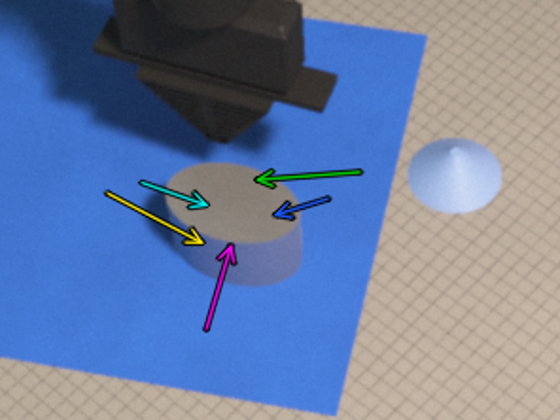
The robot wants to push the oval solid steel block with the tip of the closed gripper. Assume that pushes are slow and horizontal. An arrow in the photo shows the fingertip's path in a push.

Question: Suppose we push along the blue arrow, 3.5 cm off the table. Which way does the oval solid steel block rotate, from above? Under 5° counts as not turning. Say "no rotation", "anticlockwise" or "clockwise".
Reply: clockwise
